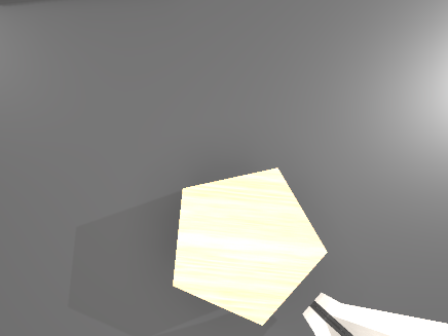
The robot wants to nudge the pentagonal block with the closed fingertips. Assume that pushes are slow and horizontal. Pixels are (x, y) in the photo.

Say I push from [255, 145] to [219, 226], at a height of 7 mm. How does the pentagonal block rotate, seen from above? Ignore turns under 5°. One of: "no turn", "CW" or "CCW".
CCW
